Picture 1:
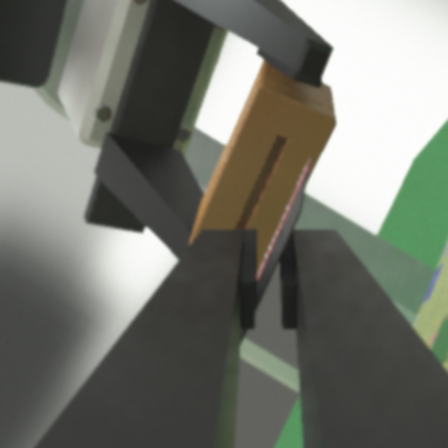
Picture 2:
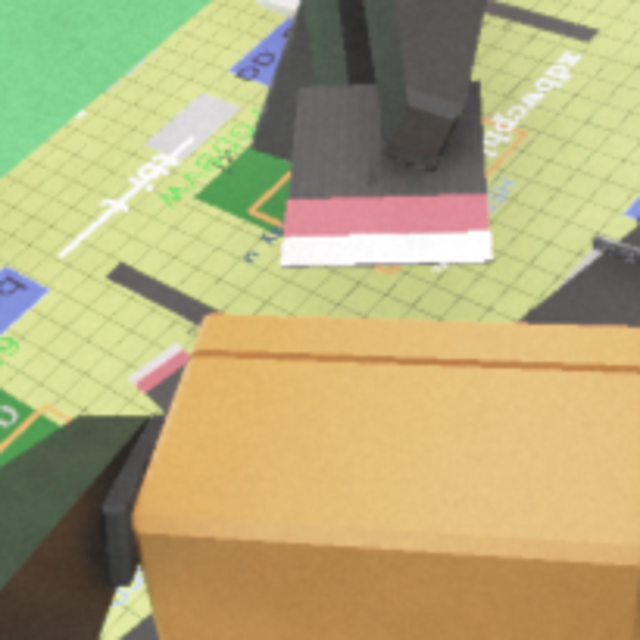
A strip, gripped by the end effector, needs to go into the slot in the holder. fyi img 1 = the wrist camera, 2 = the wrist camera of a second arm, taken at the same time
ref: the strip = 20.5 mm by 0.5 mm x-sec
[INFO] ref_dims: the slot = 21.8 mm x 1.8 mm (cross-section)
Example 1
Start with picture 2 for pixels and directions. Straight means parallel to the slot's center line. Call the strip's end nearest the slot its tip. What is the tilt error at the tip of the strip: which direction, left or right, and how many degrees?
Right, 7°

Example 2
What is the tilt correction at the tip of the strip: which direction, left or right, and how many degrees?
Left, 7°

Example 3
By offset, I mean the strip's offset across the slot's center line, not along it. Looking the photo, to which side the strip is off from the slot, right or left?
Left

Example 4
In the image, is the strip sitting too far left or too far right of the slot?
Left

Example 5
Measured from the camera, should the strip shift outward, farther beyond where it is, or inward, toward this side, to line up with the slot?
Inward

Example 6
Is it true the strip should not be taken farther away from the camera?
Yes

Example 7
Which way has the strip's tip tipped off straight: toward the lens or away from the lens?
Away from the lens, by 5°.

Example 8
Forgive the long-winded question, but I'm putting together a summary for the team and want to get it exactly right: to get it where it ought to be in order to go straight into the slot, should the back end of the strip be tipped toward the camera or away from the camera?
Away
